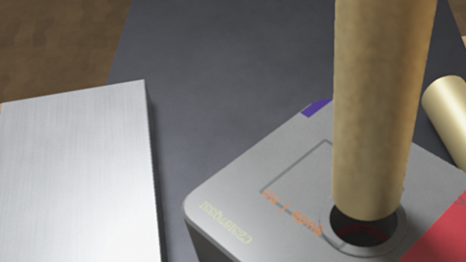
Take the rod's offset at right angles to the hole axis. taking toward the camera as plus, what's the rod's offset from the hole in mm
-4 mm
